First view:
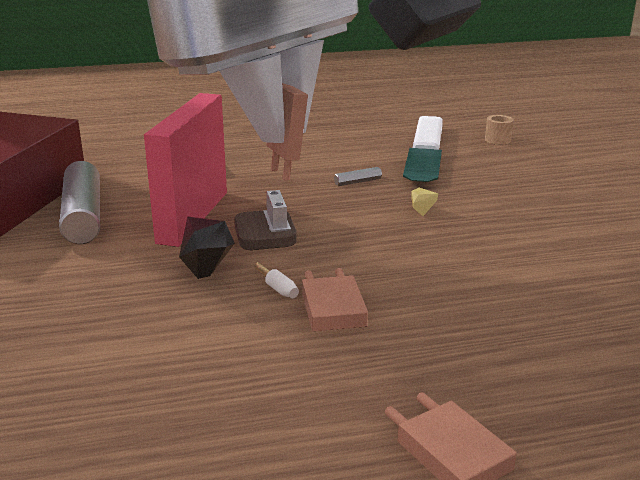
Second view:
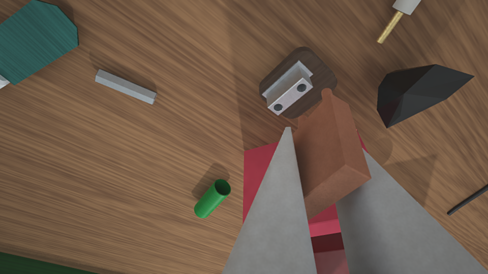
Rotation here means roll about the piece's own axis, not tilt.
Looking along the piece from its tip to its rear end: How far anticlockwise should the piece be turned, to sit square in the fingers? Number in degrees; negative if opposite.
-28
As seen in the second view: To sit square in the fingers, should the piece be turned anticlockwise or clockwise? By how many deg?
anticlockwise, 28°
